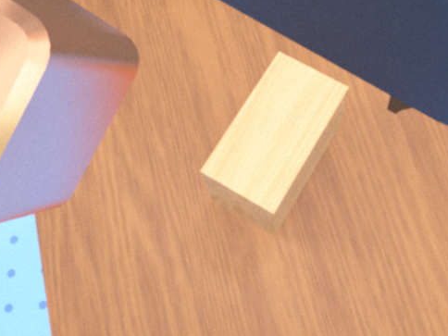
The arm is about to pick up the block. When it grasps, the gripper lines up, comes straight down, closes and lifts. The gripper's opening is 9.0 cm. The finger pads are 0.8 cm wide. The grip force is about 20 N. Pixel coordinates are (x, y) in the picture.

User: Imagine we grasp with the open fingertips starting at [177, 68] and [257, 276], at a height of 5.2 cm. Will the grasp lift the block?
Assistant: No
